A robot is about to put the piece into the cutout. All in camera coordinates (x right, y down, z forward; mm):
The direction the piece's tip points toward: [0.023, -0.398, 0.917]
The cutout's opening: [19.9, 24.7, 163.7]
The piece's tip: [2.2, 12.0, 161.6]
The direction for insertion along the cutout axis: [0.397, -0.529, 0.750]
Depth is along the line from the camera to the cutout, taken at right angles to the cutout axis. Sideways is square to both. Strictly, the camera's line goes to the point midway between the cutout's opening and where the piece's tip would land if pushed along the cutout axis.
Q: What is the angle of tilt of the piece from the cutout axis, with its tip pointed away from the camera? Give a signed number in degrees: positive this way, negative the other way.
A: +19
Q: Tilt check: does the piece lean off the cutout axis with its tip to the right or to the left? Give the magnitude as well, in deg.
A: 16° left
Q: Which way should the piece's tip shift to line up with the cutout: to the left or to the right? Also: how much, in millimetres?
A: 21.2 mm right
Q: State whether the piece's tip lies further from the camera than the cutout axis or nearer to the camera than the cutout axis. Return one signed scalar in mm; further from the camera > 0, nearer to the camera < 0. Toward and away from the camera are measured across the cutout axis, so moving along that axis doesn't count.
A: -4.7
